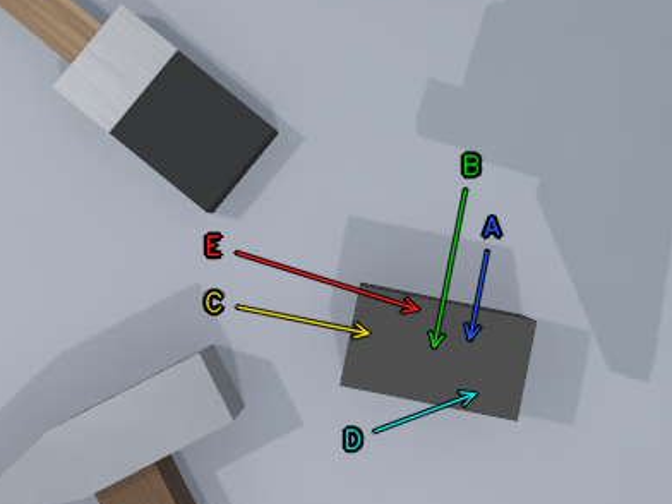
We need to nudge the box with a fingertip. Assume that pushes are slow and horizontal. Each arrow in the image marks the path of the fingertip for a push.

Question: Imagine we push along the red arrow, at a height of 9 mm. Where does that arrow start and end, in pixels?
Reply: From [236, 252] to [417, 309]

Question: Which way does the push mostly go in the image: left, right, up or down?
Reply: right

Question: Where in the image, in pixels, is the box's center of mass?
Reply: [435, 348]

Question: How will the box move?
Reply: It slides, and turns clockwise by about 15° (seen from above).
